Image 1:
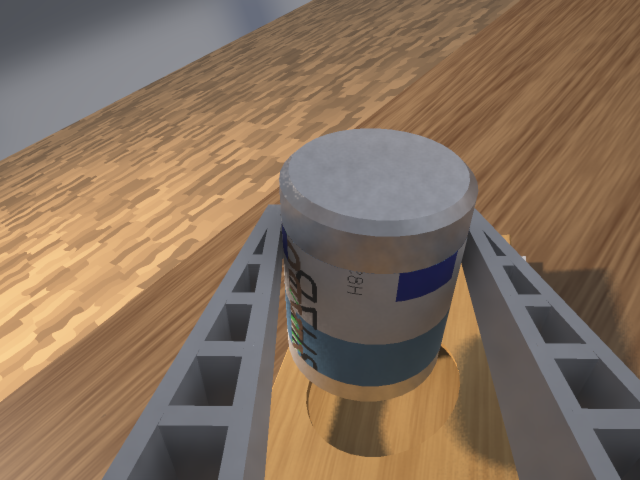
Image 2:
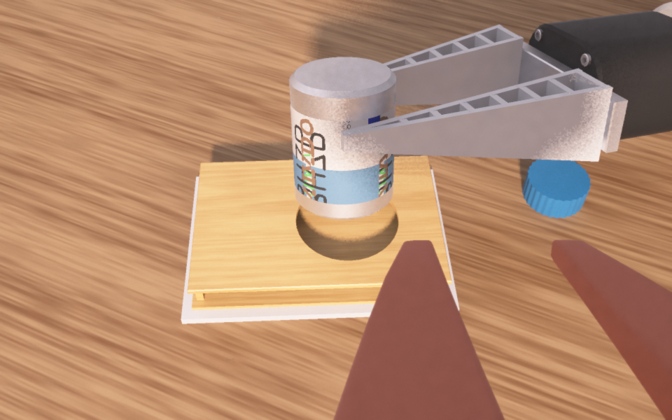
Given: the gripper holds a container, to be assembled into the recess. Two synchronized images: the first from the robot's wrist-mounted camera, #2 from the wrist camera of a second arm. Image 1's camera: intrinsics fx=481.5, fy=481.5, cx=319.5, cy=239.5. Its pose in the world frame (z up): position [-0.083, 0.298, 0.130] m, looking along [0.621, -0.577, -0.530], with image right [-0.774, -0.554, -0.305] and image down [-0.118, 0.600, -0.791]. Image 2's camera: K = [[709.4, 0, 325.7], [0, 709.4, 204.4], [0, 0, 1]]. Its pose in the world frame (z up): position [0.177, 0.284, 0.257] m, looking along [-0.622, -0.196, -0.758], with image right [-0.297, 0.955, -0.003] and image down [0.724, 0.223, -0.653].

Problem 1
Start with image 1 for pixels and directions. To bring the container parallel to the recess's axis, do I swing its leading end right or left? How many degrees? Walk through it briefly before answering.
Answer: Leading end at (362, 340)
50 mm back along its center line: (376, 184)
If it were straight, that would be at (303, 185)
The difference has a component of 66.6 px right
At about 4.66 px/mm, that's 66.6 / 4.66 = 14.3 mm
Its top leans asin(14.3 / 50) = 17° that way, so its leading end points left
Answer: Right, 17 degrees
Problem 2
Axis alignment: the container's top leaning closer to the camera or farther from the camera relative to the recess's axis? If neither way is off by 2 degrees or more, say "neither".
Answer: Closer
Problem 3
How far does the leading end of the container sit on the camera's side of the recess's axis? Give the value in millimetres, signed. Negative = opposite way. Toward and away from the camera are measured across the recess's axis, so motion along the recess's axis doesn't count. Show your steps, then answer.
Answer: Image 1: leading end at (362, 340), recess at (379, 383)
Image 2: leading end at (343, 196), recess at (347, 219)
Let g be the gap along the axis, d the offset away from image 1's camera, and s the offset to the right in image 1
s ≈ -0.2 mm
In image 1 it looks 12.1 mm out along the axis: 0.64 g + 0.76 d = 12.1
In image 2 it looks 9.5 mm out along the axis: 0.64 g - 0.4 d + 0.66 s = 9.5
Solving: g = 16.4 mm, d = 2.1 mm
Answer: -2.1
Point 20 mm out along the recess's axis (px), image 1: (361, 335)
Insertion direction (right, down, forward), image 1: [0.30, 0.79, 0.53]
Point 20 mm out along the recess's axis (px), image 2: (348, 188)
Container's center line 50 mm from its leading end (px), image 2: (342, 83)
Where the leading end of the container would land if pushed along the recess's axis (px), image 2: (343, 221)
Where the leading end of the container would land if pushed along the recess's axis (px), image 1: (377, 378)
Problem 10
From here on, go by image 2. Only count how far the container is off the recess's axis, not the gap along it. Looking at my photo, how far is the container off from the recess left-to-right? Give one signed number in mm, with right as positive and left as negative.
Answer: -1.6 mm
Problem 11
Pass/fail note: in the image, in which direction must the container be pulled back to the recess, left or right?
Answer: Right
